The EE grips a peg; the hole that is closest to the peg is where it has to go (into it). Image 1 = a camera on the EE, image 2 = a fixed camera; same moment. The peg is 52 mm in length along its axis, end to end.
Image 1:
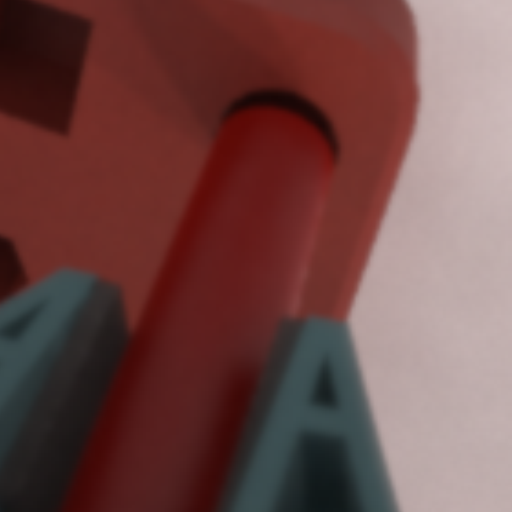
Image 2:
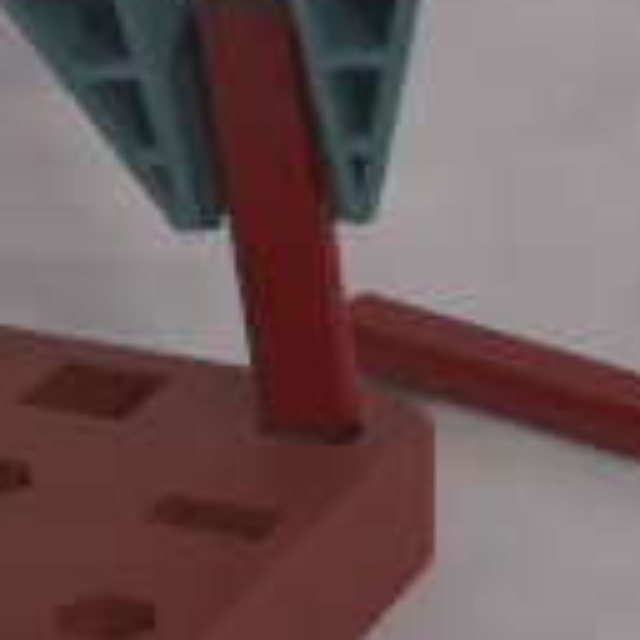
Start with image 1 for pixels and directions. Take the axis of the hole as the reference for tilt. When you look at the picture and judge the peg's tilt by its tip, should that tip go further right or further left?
The tip should go further left.
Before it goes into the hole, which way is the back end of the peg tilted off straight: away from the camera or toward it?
The back end is tilted 10° away from the camera.
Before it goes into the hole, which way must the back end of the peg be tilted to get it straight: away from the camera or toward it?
The back end must be tilted 10° toward the camera.
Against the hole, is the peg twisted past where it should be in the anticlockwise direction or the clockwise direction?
anticlockwise
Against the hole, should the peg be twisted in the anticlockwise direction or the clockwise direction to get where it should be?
clockwise
